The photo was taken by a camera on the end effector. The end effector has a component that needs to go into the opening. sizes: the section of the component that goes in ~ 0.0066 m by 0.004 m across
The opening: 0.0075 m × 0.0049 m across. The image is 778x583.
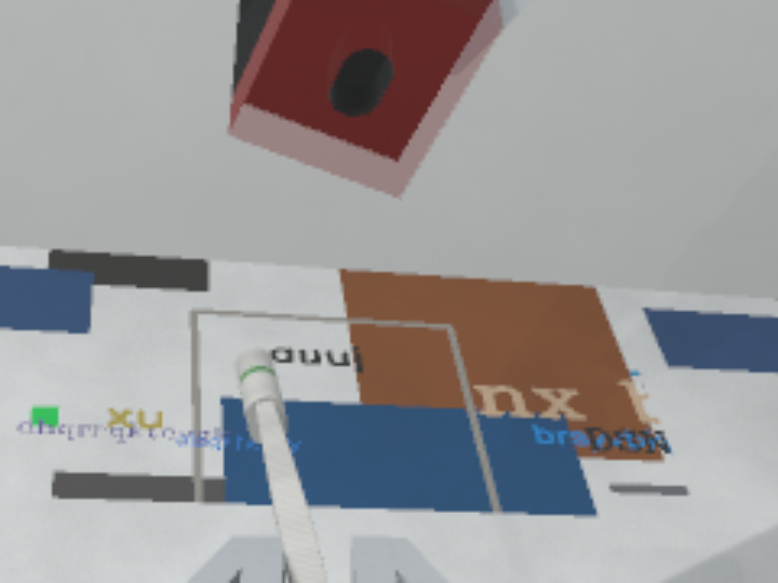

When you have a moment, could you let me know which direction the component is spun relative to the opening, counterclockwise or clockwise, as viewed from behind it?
Counterclockwise

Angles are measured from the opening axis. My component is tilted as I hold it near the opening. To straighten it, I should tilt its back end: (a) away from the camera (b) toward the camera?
a

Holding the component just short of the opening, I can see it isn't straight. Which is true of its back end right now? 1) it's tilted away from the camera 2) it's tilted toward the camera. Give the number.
2

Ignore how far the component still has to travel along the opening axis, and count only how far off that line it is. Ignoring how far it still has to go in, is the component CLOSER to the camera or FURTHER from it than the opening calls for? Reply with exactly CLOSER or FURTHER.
FURTHER

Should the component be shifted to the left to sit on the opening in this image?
No

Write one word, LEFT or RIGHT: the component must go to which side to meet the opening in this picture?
RIGHT

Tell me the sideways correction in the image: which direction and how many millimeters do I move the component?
Right, 10.1 mm

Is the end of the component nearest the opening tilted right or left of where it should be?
left

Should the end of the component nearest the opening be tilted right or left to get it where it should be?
right
